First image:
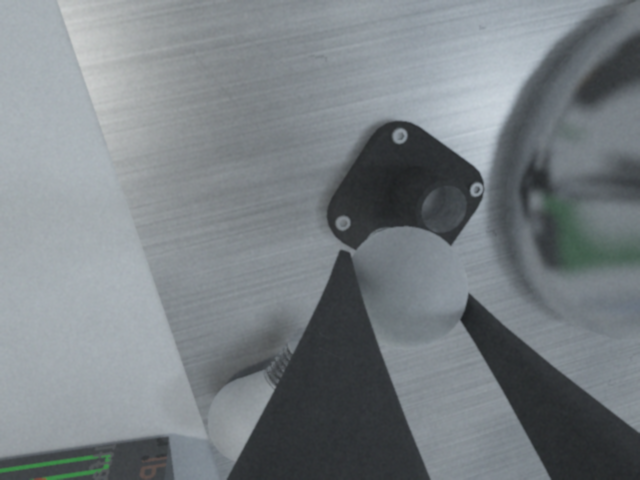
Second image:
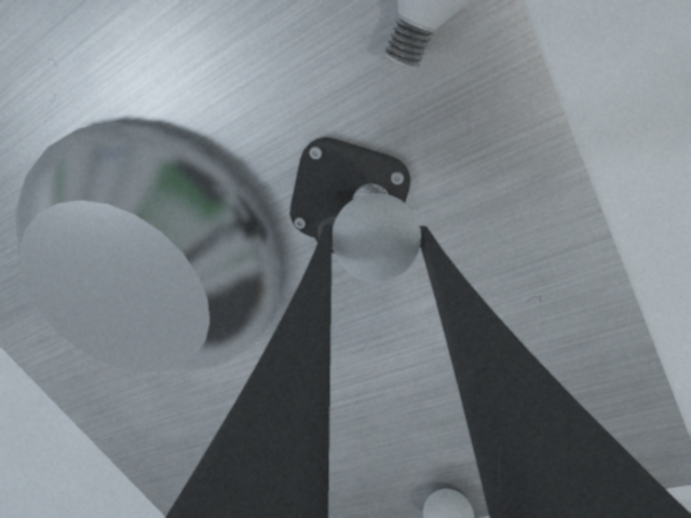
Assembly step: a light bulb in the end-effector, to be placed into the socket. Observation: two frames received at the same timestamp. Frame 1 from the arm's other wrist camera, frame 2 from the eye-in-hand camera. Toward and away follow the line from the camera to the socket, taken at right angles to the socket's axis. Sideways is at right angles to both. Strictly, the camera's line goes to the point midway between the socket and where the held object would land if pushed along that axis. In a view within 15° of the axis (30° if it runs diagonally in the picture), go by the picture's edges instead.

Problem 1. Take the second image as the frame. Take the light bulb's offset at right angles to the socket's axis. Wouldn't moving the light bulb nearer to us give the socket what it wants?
No
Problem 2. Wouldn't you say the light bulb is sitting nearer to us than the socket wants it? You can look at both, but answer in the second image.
Yes
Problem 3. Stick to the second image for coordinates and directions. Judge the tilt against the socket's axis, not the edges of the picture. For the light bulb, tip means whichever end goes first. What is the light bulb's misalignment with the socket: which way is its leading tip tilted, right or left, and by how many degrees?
Left, 11 degrees
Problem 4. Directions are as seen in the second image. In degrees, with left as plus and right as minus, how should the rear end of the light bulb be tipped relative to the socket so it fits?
+11°
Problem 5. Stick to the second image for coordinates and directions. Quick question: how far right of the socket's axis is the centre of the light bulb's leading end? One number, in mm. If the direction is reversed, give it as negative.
6.3
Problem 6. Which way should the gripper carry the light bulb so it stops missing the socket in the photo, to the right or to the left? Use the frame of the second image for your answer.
It should carry it to the left.
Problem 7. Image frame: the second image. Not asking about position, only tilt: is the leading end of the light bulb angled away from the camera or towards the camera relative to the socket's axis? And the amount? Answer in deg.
away, 5 degrees
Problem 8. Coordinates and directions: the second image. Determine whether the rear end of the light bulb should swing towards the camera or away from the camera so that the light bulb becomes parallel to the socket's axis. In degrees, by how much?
away, 5 degrees
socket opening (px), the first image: (444, 209)
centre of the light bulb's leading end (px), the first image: (386, 248)
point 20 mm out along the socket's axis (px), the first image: (485, 233)
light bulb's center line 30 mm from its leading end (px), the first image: (407, 293)
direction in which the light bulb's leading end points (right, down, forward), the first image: [0.00, -0.28, 0.96]
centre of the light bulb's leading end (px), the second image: (370, 200)
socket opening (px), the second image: (335, 233)
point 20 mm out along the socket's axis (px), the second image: (321, 262)
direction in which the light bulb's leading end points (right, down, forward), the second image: [-0.01, -0.49, 0.87]
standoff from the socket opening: 1.3 mm
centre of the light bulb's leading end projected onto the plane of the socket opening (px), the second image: (371, 198)
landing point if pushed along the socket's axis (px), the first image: (384, 247)
